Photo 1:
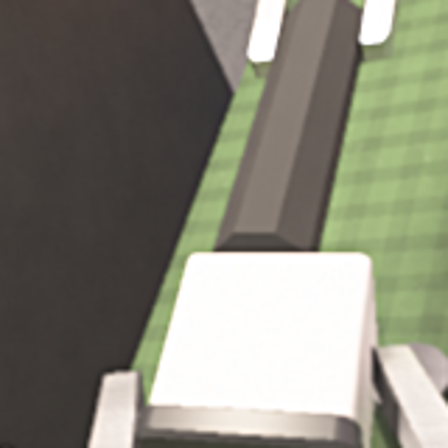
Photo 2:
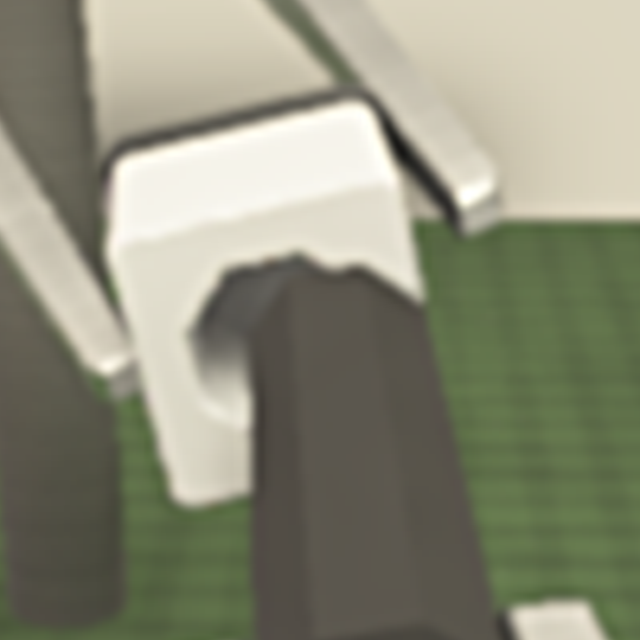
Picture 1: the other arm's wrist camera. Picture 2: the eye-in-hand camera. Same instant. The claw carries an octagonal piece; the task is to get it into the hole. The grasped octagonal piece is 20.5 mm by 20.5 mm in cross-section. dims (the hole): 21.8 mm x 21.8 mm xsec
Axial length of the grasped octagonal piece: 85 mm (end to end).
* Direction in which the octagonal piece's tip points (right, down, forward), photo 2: [-0.02, -0.54, 0.84]
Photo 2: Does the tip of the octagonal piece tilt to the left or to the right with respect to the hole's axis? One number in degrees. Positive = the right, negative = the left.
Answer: +2
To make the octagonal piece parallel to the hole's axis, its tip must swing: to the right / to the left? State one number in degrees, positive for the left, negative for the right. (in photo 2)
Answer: +2
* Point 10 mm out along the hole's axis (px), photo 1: (294, 276)
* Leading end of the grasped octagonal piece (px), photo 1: (262, 267)
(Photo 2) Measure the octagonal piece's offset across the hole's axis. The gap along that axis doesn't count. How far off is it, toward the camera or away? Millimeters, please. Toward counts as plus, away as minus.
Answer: +2 mm
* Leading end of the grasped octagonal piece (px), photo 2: (341, 353)
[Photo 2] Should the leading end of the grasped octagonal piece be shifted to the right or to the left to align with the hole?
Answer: Left
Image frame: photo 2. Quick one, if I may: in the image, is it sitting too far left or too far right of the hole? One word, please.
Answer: right
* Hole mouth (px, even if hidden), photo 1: (287, 313)
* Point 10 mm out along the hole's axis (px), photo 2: (287, 378)
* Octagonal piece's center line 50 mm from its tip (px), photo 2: (366, 546)
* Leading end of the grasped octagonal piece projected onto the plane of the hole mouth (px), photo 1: (254, 307)
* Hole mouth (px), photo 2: (283, 348)
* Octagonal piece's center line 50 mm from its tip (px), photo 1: (302, 114)
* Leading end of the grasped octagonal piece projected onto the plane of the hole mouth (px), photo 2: (334, 322)
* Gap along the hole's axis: 11 mm
